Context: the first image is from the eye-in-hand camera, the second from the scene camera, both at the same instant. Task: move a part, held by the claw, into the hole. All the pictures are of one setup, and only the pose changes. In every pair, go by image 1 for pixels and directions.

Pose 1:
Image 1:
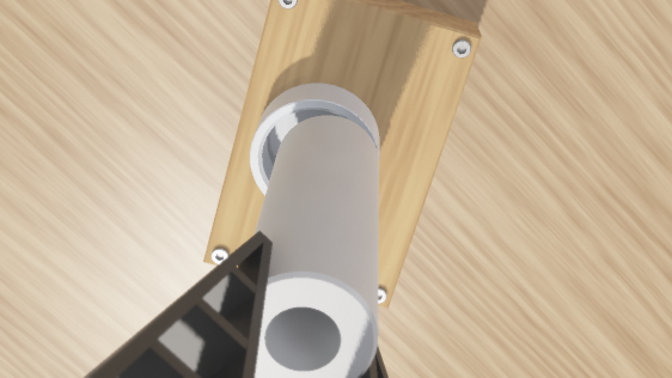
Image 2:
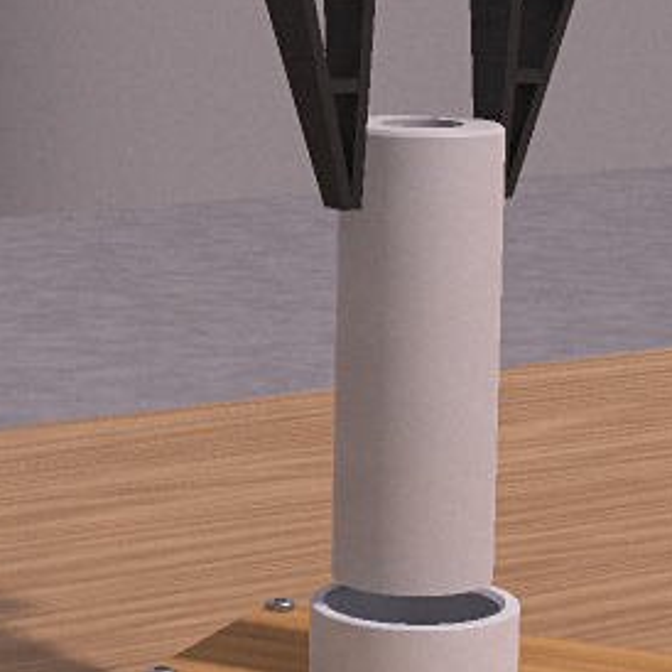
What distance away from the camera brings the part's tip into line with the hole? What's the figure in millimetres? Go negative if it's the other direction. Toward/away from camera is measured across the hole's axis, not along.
1.7
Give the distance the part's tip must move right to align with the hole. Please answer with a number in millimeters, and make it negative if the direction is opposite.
-4.4

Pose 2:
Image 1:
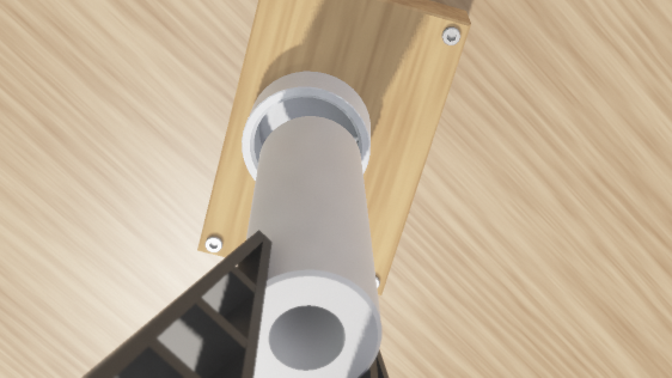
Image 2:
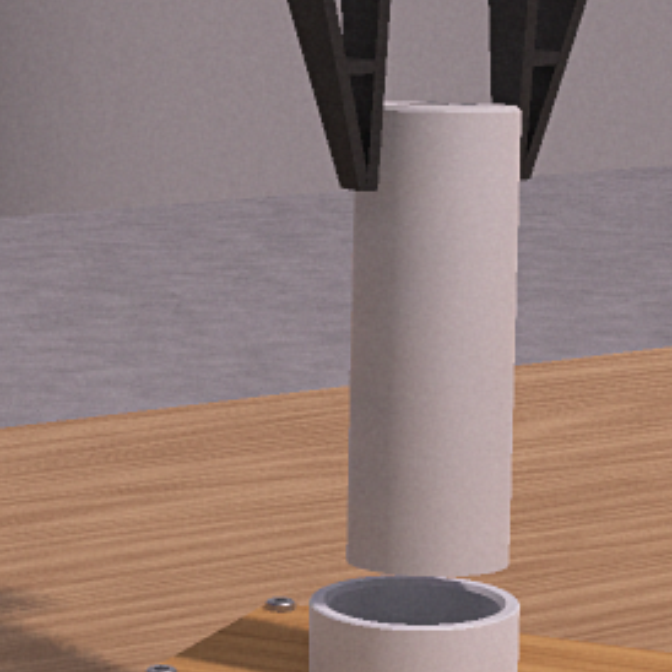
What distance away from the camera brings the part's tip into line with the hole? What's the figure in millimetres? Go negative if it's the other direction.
-1.8
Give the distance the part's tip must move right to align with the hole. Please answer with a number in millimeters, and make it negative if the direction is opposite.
-2.4

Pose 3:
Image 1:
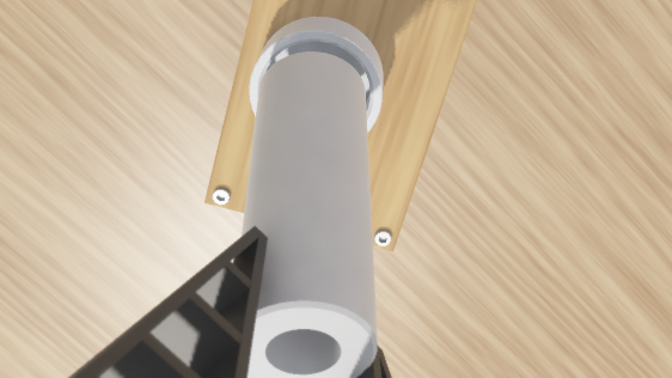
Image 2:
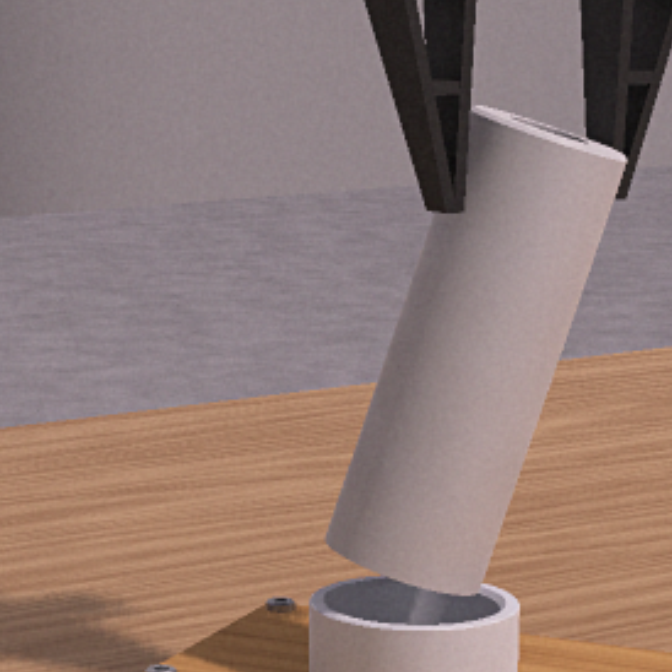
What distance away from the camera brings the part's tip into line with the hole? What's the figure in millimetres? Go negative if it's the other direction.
2.4
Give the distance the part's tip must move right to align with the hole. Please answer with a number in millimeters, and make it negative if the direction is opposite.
1.0
